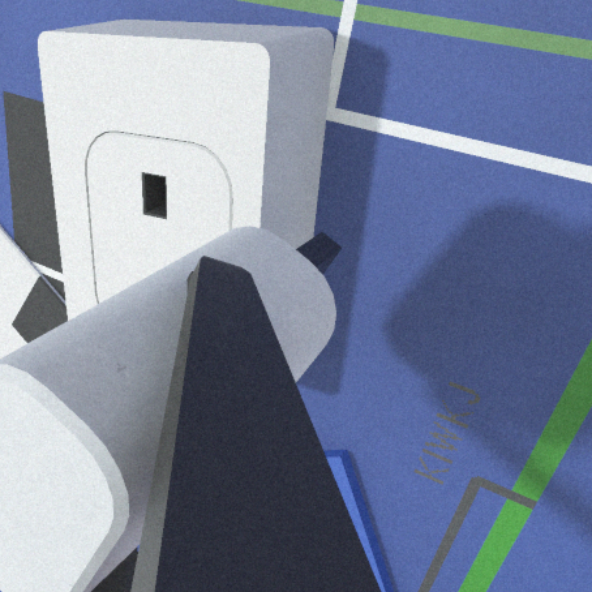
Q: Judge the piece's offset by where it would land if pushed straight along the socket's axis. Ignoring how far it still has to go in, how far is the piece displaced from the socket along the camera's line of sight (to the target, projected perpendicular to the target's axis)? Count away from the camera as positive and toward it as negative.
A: -26.9 mm
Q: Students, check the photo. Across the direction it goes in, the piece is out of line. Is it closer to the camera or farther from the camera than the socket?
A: Closer
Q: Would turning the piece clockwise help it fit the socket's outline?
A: No.
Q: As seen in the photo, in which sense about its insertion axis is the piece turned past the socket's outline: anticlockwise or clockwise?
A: clockwise
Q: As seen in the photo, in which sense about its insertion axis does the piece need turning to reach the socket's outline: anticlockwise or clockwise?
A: anticlockwise
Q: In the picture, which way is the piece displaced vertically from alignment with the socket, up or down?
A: Down
